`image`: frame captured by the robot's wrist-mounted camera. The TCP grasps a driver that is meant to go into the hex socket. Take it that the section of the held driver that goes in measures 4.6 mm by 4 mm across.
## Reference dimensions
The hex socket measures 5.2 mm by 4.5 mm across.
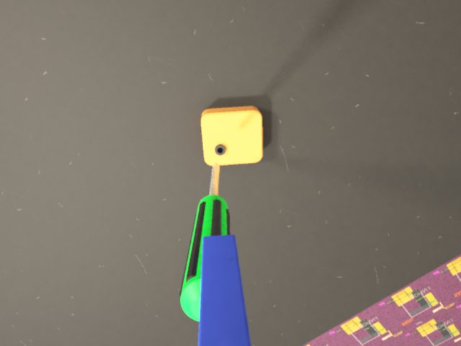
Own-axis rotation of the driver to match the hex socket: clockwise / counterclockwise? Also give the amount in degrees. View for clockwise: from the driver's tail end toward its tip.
Hard to tell from this view: somewhere between 22° clockwise and 21° counterclockwise. A closer look or another angle would help.
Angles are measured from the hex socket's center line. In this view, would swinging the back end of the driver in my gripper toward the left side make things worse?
Yes
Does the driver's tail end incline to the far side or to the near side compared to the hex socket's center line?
near side
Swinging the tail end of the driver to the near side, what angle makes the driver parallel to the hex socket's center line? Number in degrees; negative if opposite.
-9
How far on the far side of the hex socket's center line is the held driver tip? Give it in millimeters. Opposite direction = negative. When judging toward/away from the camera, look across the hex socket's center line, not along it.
-0.3
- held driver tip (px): (216, 165)
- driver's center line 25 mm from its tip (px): (215, 174)
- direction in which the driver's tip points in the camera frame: [-0.03, -0.27, 0.96]
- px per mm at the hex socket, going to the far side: 1.2
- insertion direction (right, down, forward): [-0.06, -0.41, 0.91]
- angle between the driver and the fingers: 4°
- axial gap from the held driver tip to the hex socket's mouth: 29.9 mm
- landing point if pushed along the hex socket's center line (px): (215, 150)
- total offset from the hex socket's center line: 3.9 mm
